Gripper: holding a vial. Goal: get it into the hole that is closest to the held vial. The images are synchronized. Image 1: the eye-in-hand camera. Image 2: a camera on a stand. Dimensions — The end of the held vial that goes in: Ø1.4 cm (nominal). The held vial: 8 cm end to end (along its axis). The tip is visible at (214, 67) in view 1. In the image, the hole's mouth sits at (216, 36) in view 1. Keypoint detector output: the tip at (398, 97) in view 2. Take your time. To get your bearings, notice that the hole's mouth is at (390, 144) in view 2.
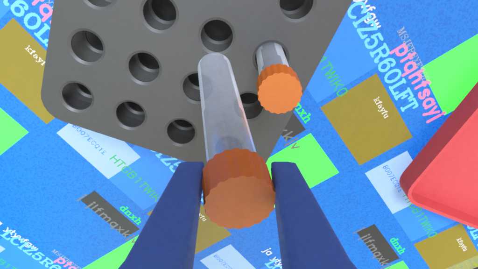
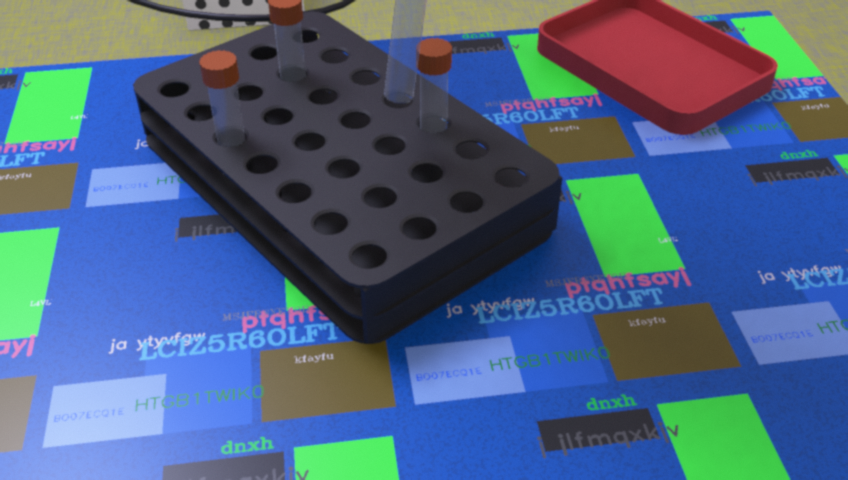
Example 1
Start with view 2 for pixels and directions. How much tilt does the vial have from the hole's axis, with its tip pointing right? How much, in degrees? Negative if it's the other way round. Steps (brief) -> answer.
Tip at (398, 97)
30 mm back along its center line: (405, 40)
If it were straight, that would be at (397, 42)
The difference has a component of 8.7 px right
At about 2.18 px/mm, that's 8.7 / 2.18 = 4.0 mm
Its back end leans asin(4.0 / 30) = 8° that way, so its tip points left
Final answer: -8
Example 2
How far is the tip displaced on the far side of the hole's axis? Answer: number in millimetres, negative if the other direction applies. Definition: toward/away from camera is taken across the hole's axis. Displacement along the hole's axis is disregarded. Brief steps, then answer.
View 2: tip at (398, 97), hole at (390, 144)
View 1: tip at (214, 67), hole at (216, 36)
Let g be the gap along the axis, d the offset away from view 2's camera, and s the offset to the right in view 2
s ≈ 4.7 mm
In view 2 it looks 22.3 mm out along the axis: 0.8 g + 0.6 d = 22.3
In view 1 it looks 12.5 mm out along the axis: 0.26 g - 0.66 d + 0.71 s = 12.5
Solving: g = 29.6 mm, d = -2.2 mm
Final answer: -2.2
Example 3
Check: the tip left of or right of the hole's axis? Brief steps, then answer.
Tip at (398, 97), hole at (390, 144)
Gap along the axis ≈ 29.6 mm
Pushed straight in, it lands at (399, 146)
Its miss has a component of 9.5 px right
Scale that way ≈ 2.0 px/mm
Offset = 9.5 / 2.0 = 4.8 mm
Final answer: Right
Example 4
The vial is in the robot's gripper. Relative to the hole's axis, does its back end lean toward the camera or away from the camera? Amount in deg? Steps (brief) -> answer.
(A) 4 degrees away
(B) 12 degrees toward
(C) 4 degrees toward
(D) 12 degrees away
Tip at (398, 97)
30 mm back along its center line: (405, 40)
If it were straight, that would be at (397, 42)
The difference has a component of 2.5 px away from the camera
At about 1.13 px/mm, that's 2.5 / 1.13 = 2.2 mm
Its back end leans asin(2.2 / 30) = 4° that way, so its tip points toward the camera
Final answer: A
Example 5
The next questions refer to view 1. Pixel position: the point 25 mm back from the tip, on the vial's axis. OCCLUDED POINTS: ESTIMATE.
(219, 95)
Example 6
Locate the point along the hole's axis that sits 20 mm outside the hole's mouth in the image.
(214, 48)
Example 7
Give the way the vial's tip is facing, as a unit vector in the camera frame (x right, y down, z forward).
[-0.13, -0.56, 0.82]
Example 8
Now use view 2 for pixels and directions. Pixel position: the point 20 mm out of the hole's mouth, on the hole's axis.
(389, 111)
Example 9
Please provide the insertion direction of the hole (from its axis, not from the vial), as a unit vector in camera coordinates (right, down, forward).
[0.00, 0.74, 0.67]
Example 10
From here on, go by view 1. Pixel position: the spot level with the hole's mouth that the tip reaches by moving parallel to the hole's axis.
(217, 47)
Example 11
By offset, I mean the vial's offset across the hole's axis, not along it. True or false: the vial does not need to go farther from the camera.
True
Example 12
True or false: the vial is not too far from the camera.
False
